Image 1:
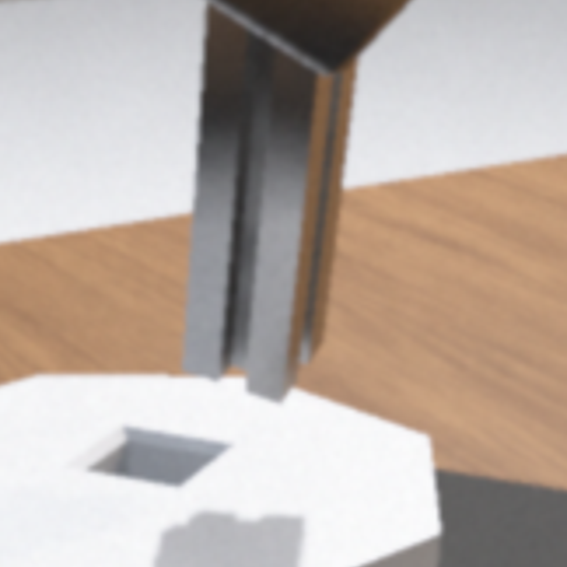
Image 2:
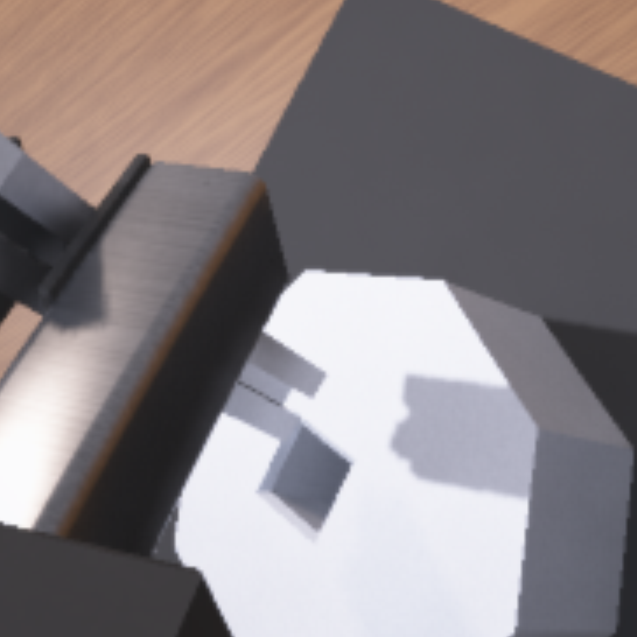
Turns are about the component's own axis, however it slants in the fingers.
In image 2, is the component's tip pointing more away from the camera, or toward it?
away
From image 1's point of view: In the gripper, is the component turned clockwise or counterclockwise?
clockwise
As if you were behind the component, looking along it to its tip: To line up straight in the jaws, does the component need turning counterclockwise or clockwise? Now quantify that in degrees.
25° counterclockwise
